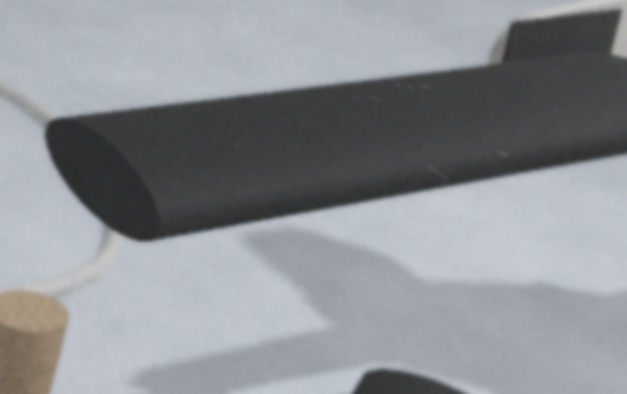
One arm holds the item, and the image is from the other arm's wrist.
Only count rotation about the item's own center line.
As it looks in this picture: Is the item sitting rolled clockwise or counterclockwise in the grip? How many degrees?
0°
